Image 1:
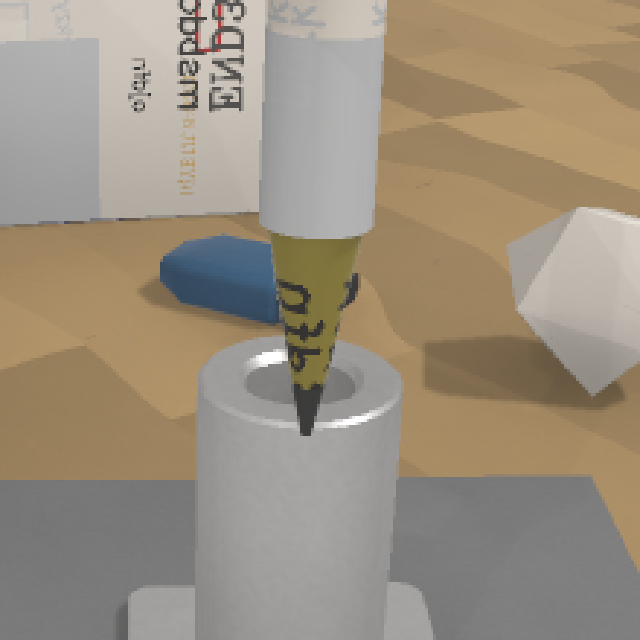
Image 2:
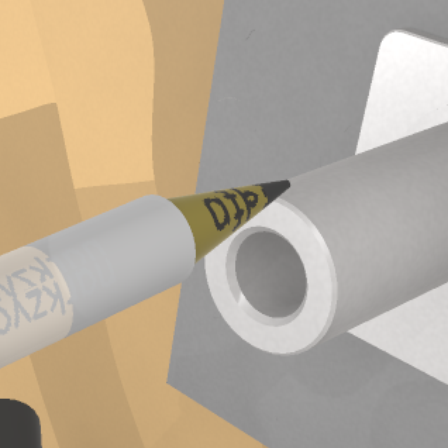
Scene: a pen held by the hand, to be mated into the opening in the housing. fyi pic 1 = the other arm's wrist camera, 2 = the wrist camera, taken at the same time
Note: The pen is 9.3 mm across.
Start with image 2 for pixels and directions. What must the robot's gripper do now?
Swing the pen's rear end 3° toward the top of the picture and 3° toward the viewer, pivoting on its leading end. Shift the pen 8.5 mm toward the bottom of the picture and 7.8 mm away from the viewer. Then slide it straight in.
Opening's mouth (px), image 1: (300, 376)
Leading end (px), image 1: (305, 434)
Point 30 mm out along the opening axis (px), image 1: (315, 56)
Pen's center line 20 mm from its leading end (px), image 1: (316, 207)
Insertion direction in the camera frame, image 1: [-0.04, 0.89, 0.45]
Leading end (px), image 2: (287, 184)
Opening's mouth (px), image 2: (265, 276)
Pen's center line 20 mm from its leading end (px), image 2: (152, 244)
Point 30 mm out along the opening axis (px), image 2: (66, 360)
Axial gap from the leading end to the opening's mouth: 0.2 mm
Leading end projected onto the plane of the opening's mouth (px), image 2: (288, 183)
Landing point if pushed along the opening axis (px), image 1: (305, 436)
